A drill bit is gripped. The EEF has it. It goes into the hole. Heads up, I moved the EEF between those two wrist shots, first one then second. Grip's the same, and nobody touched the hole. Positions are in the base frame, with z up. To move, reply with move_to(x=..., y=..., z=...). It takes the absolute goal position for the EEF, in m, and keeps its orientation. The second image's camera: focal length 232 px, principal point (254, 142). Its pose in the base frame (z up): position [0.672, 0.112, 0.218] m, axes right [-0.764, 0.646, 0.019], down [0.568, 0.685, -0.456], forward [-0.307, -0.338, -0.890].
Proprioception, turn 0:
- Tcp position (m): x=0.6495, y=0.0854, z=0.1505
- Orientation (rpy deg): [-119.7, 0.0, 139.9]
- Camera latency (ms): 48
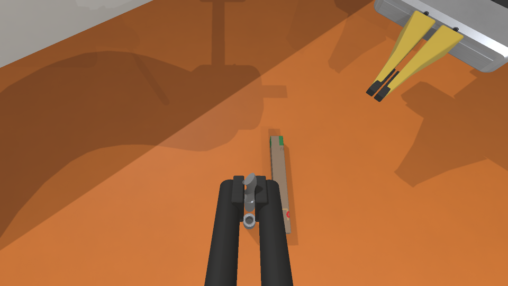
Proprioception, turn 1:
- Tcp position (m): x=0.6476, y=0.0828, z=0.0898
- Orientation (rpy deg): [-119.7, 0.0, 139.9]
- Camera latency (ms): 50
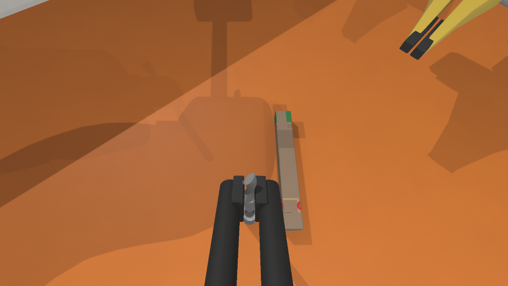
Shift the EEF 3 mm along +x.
move_to(x=0.6506, y=0.0828, z=0.0898)
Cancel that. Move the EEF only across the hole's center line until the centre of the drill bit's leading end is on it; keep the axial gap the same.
move_to(x=0.6476, y=0.0828, z=0.0898)
